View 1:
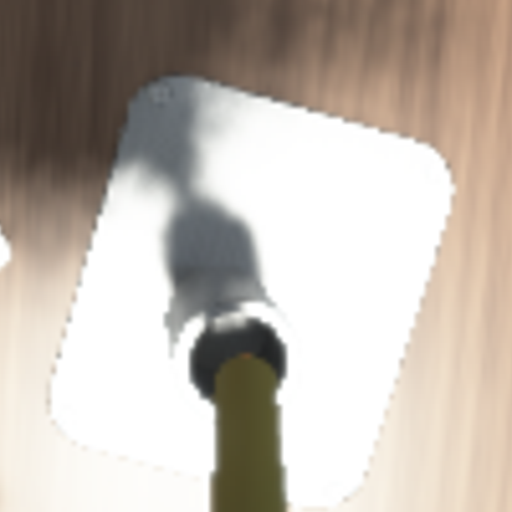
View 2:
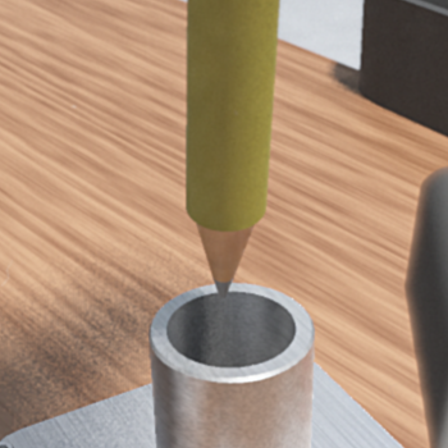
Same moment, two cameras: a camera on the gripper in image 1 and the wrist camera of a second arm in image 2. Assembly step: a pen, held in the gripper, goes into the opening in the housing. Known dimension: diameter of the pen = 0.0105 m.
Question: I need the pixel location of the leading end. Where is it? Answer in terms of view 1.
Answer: (245, 354)
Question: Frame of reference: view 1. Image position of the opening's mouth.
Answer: (238, 363)
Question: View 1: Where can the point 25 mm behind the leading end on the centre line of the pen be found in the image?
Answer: (246, 405)
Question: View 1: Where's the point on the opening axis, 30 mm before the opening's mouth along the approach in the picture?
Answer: (253, 401)
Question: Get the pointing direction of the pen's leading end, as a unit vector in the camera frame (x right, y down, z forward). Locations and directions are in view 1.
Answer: [0.07, -0.28, 0.96]
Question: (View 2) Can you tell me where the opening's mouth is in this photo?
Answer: (230, 328)
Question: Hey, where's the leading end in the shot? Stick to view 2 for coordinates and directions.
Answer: (222, 295)
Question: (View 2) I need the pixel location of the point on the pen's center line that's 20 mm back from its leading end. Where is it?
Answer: (226, 182)
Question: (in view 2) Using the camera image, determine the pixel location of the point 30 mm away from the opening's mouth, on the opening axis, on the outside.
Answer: (227, 136)
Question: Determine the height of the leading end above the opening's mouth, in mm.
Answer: 3.9
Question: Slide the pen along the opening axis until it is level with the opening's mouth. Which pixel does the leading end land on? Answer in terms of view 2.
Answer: (223, 318)
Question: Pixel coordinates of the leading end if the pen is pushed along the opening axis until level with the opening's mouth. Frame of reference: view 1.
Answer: (243, 350)
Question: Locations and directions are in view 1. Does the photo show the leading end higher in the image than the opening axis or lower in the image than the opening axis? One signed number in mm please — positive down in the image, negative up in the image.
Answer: -2.4
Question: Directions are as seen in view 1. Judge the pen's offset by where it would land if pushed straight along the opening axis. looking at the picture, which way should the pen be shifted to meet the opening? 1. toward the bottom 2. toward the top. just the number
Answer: 1
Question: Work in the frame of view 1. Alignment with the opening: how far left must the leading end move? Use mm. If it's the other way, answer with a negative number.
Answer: 0.9
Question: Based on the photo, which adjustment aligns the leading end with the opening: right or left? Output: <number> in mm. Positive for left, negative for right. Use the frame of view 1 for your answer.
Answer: 0.9
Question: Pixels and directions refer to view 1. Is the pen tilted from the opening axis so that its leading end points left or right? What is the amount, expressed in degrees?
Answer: 4° right
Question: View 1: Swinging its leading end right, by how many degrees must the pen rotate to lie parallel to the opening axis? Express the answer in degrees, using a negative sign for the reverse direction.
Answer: -4
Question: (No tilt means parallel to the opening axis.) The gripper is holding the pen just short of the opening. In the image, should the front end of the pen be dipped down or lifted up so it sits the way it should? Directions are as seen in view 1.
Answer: down
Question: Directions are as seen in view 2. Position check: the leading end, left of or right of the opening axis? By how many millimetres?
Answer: 1.1 mm left
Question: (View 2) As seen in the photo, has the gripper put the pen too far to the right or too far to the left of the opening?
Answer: It has put it too far to the left.
